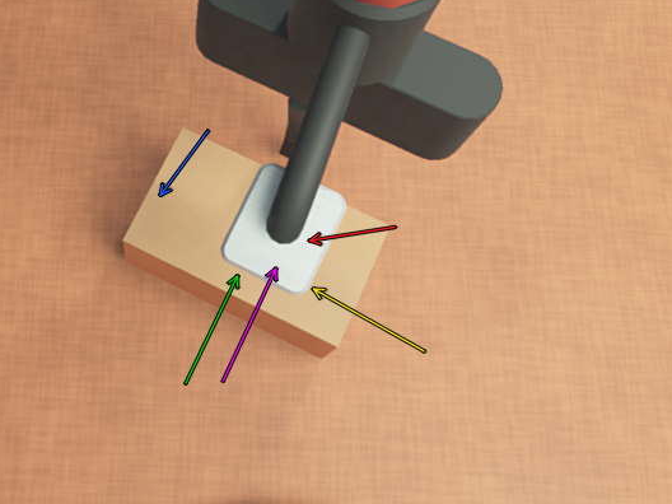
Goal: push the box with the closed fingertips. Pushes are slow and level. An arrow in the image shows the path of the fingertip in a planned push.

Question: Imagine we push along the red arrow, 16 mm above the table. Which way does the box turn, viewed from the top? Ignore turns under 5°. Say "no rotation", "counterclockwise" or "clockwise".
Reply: clockwise
